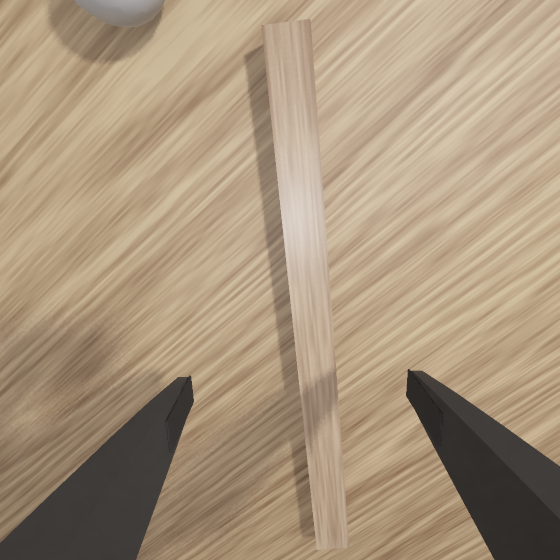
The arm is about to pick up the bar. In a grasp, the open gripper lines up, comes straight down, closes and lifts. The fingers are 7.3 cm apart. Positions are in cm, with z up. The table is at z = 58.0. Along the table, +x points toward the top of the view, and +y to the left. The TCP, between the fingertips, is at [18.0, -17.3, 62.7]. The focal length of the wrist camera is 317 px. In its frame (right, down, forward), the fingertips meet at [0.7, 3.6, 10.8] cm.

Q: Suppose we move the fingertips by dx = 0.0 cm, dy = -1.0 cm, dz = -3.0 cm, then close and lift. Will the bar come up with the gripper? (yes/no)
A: no

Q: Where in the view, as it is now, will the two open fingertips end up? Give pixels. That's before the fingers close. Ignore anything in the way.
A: [233, 348] and [402, 343]

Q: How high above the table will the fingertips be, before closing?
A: 1.7 cm
